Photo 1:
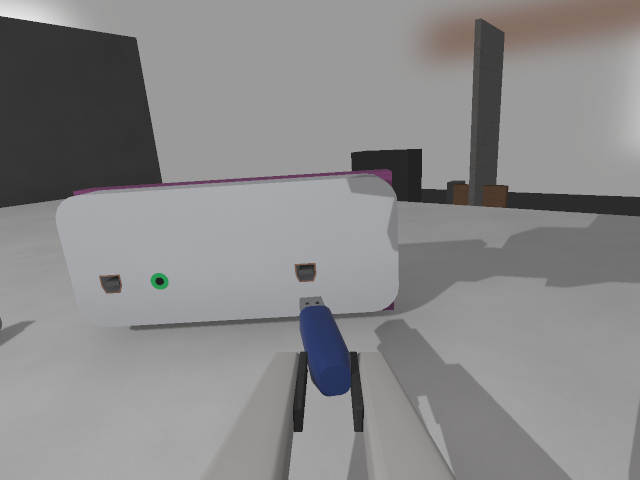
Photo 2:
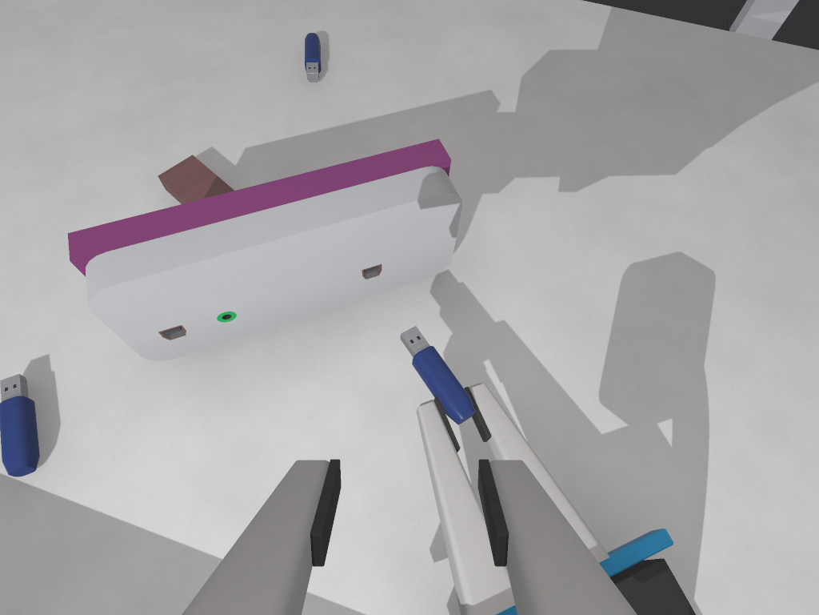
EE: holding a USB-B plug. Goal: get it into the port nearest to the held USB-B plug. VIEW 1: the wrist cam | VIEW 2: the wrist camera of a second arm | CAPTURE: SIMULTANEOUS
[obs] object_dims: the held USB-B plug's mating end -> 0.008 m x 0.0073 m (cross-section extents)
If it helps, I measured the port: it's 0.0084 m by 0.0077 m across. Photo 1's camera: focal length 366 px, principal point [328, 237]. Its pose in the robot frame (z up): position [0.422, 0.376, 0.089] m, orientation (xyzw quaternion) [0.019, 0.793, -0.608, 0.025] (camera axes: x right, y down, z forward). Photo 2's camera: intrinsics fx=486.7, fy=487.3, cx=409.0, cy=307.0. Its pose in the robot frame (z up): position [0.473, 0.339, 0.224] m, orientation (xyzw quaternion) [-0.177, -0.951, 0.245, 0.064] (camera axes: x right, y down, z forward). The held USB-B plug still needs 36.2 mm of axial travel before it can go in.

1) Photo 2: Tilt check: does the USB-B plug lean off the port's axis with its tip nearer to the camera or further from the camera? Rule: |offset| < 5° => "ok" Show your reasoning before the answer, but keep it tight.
If it were straight, the USB-B plug would be seen about 66° from end-on
It's seen about 69° from end-on
Its rear end leans 69 - 66 = 3° further from the camera, so its tip points nearer to the camera
Final answer: ok
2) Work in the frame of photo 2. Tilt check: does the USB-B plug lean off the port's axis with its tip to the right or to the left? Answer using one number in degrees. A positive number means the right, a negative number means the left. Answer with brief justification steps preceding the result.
Tip at [407, 333]
30 mm back along its center line: [445, 388]
If it were straight, that would be at [433, 394]
The difference has a component of 13.3 px to the right
At about 2.39 px/mm, that's 13.3 / 2.39 = 5.6 mm
Its rear end leans asin(5.6 / 30) = 11° that way, so its tip points to the left
Final answer: -11
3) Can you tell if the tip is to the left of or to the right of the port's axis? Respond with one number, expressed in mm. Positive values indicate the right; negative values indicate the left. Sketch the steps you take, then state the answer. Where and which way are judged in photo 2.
Tip at [407, 333], port at [372, 272]
Gap along the axis ≈ 36.2 mm
Pushed straight in, it lands at [379, 269]
Its miss has a component of 8.1 px to the right
Scale that way ≈ 2.1 px/mm
Offset = 8.1 / 2.1 = 3.9 mm
Final answer: 3.9
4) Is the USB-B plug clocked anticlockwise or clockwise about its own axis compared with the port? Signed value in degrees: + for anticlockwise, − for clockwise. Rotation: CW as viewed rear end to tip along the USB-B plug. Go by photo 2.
-4
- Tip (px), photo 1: [310, 305]
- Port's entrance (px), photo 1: [305, 272]
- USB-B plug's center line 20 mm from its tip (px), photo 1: [319, 332]
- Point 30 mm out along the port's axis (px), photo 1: [301, 300]
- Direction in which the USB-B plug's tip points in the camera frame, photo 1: [-0.19, -0.25, 0.95]
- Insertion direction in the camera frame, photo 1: [0.00, -0.26, 0.97]
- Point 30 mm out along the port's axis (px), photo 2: [394, 324]
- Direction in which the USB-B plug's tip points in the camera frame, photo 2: [-0.54, -0.75, 0.39]
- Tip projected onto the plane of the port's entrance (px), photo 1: [314, 271]
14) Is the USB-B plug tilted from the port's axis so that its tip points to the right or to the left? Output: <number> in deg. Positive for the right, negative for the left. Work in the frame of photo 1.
-11
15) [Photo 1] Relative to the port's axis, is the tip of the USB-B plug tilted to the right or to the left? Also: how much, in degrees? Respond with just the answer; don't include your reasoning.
11° left
